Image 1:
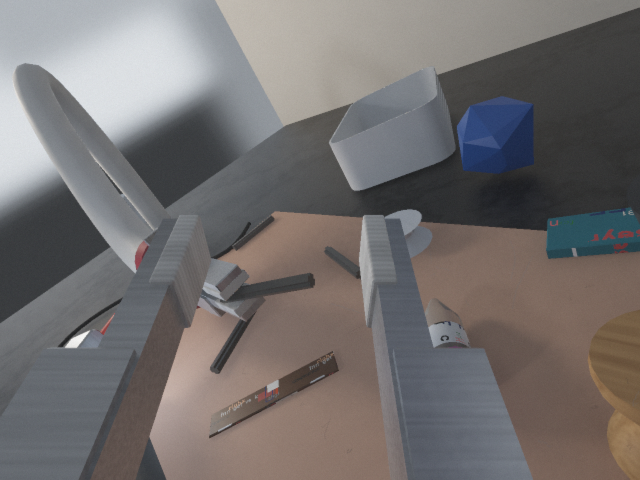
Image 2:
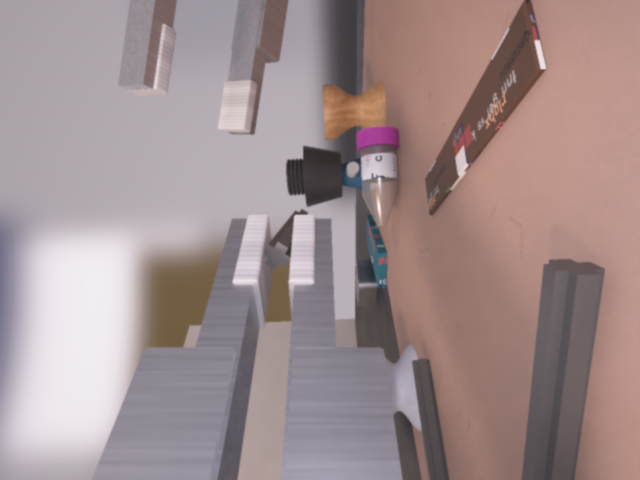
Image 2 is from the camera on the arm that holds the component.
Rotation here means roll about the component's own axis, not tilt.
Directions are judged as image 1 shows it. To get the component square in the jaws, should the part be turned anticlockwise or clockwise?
Clockwise
